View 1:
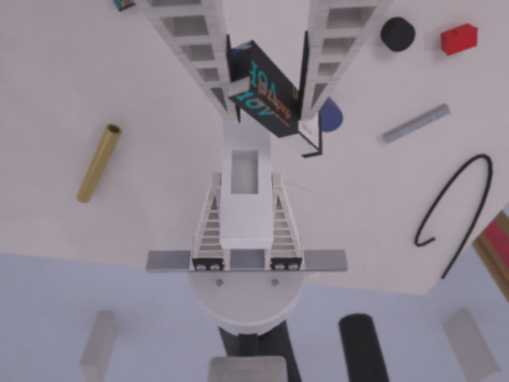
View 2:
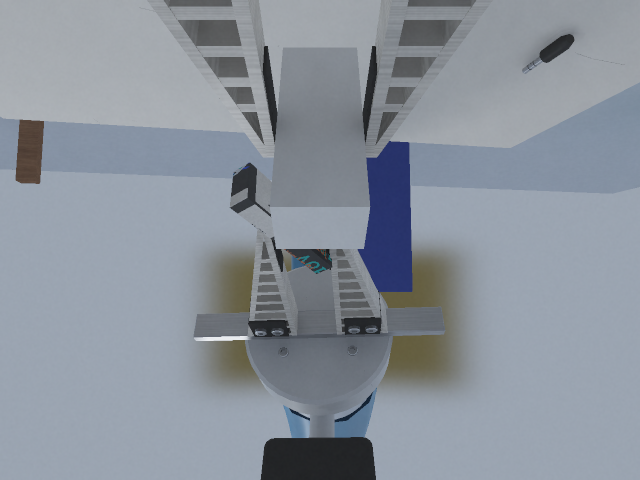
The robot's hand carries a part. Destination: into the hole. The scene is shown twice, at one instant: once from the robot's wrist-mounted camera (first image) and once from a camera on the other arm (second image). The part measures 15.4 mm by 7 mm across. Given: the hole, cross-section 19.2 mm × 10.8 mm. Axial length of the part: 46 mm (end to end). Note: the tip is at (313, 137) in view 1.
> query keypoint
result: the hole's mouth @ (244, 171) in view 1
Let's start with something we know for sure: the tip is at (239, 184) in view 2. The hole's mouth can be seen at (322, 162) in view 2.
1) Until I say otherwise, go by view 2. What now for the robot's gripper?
Tilt the part's back end 34° left and 7° farther from the camera, pivoting on its tip. Roll it 4° counterclockwise, as seen from its back end. Shift the part 24.1 mm right and 10.0 mm closer to the camera. Then guide it straight in.
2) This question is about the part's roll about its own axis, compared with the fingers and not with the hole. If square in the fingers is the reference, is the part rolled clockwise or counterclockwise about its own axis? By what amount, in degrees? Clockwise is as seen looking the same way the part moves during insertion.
clockwise, 4°
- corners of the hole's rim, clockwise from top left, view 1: (231, 150), (257, 150), (258, 194), (230, 194)
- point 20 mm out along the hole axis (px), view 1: (244, 148)
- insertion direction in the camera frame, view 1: [-0.02, 0.35, 0.94]
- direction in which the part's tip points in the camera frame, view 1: [0.55, 0.27, 0.79]
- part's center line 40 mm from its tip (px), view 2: (314, 246)
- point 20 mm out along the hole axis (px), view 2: (322, 209)
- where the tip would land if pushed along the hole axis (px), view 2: (230, 145)
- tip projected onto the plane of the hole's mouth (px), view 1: (306, 156)
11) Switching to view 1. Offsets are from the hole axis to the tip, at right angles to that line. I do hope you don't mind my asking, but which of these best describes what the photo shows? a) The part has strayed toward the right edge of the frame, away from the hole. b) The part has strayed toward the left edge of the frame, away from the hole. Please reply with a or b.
a
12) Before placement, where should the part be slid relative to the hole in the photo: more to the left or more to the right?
It should be slid more to the left.
